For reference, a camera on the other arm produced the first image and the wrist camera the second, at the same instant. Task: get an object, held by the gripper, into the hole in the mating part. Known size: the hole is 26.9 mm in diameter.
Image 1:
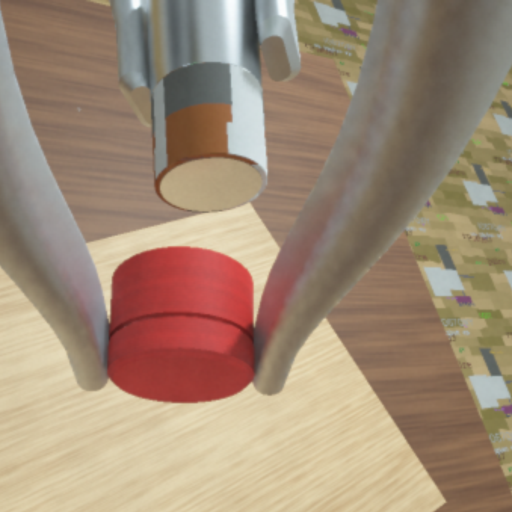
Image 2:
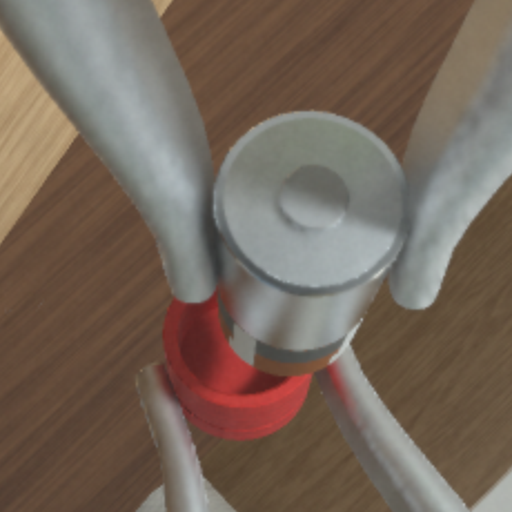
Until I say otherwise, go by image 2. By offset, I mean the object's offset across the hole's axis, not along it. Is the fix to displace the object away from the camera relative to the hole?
Yes

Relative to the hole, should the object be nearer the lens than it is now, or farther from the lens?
Farther

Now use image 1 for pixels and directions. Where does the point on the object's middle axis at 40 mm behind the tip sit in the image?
(202, 23)

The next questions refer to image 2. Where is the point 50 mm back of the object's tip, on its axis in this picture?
(313, 200)

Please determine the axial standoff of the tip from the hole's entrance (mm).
21.2 mm

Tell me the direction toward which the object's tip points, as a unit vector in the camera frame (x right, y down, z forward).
[-0.08, 0.21, 0.97]

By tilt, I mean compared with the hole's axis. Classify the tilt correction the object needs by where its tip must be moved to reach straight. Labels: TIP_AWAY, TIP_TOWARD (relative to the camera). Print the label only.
TIP_TOWARD

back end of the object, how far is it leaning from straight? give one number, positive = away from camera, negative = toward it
-9.3°

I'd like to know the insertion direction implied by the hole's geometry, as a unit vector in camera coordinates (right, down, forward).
[-0.09, 0.36, 0.93]

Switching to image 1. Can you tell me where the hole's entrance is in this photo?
(182, 284)

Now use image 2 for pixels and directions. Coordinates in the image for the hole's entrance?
(242, 332)

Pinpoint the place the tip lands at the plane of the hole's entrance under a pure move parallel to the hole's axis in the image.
(280, 352)

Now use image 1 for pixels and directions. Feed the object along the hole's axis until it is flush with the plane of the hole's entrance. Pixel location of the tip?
(210, 270)

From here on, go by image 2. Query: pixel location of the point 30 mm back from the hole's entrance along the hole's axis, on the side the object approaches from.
(246, 263)

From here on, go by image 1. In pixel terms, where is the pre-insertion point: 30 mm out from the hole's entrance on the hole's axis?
(184, 172)

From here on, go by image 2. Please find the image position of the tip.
(288, 308)

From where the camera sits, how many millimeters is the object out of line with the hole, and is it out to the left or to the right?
8.4 mm, to the right

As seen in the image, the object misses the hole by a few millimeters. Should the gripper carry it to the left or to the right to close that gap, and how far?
To the left, 8.4 mm

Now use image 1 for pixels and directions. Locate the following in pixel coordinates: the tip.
(210, 186)
